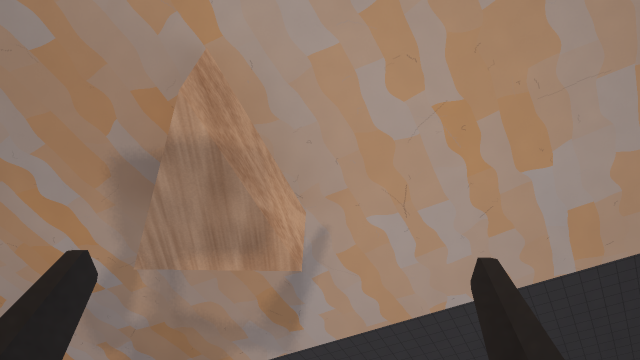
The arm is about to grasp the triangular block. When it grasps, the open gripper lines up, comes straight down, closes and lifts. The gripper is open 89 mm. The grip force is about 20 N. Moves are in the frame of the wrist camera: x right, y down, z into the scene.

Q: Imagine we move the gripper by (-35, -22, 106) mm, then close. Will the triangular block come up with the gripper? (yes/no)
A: yes

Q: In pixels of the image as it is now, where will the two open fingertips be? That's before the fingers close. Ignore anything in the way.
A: (133, 173) and (321, 176)

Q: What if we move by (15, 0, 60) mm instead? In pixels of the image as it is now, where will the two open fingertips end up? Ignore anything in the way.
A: (217, 232) and (459, 236)
